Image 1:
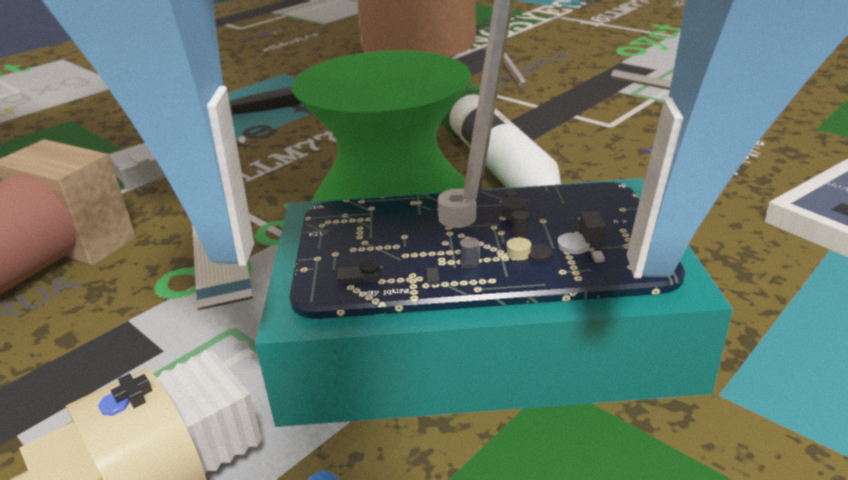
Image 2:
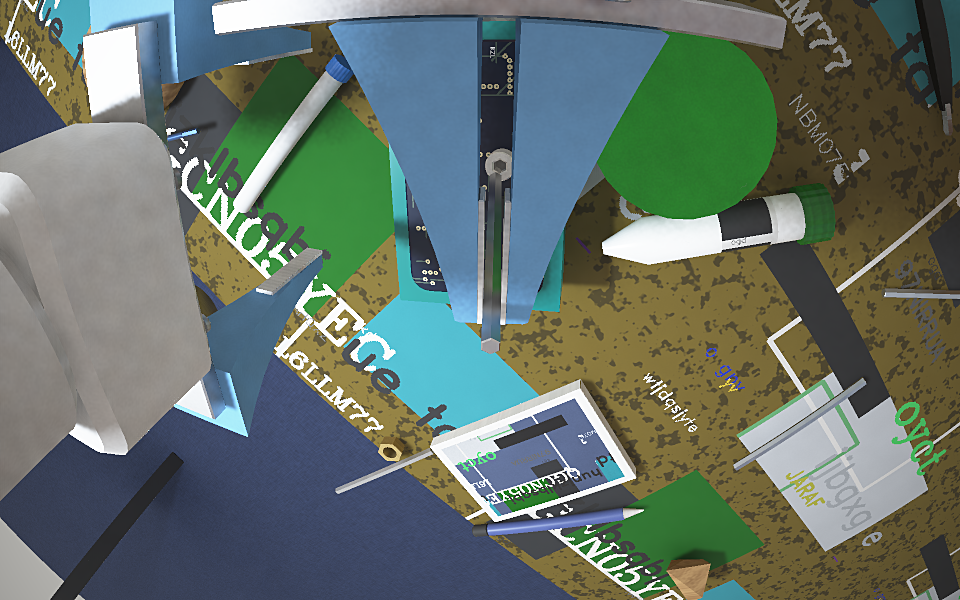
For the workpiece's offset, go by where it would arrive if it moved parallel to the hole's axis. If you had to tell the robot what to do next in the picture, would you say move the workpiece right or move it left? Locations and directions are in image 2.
I'd say move it right.
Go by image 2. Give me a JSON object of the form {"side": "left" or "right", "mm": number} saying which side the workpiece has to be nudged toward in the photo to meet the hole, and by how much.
{"side": "right", "mm": 1}
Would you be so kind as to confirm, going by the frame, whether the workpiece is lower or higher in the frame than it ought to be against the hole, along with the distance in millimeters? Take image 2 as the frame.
Lower, 4 mm
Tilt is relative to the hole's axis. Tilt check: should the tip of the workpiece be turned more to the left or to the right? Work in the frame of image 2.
right
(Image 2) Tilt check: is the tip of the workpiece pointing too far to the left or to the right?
left
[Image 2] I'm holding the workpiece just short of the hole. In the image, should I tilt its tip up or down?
Down
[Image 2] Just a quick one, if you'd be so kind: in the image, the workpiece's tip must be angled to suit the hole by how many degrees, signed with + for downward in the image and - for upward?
+11°
